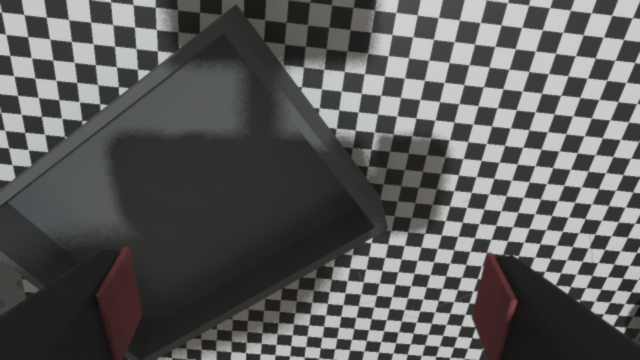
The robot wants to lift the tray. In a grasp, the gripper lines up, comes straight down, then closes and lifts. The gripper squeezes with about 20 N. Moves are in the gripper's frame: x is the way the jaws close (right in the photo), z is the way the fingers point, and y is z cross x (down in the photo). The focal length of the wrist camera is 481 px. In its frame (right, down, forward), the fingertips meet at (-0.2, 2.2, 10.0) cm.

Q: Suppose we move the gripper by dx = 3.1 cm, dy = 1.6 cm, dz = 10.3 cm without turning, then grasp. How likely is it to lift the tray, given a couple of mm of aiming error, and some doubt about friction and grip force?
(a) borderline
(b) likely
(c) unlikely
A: a

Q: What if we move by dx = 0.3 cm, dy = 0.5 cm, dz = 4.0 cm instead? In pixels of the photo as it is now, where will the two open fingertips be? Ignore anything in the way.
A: (197, 202) and (445, 206)

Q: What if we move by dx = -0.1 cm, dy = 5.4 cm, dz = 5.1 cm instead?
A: (203, 304) and (404, 307)

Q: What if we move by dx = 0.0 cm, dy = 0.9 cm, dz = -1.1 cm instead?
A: (125, 352) and (486, 356)

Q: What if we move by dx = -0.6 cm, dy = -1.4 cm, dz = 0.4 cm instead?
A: (102, 213) and (454, 219)
